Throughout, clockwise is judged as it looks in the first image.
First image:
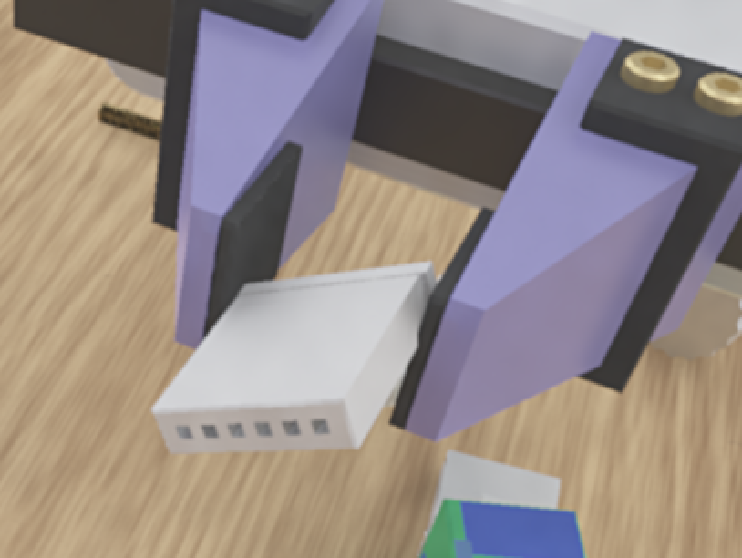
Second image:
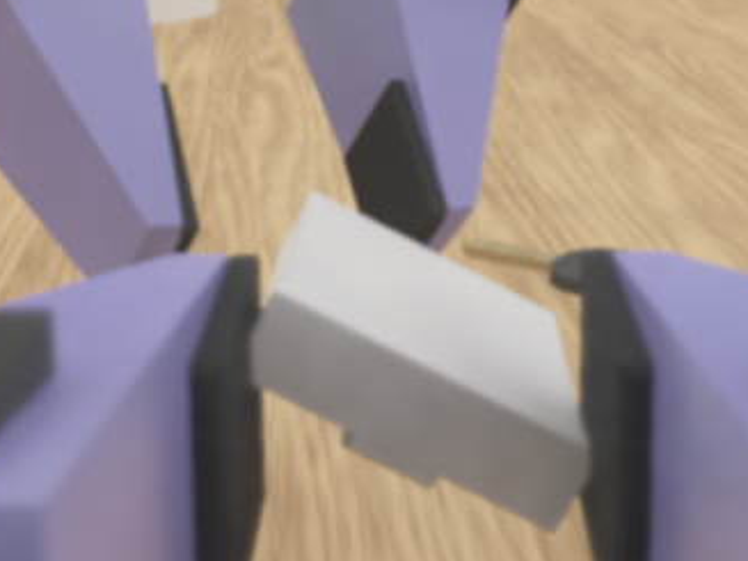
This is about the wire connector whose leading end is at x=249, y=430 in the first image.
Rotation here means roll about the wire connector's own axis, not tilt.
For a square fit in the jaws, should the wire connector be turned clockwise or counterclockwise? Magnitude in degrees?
28 degrees clockwise
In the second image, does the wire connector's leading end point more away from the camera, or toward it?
away
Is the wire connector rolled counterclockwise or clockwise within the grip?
counterclockwise
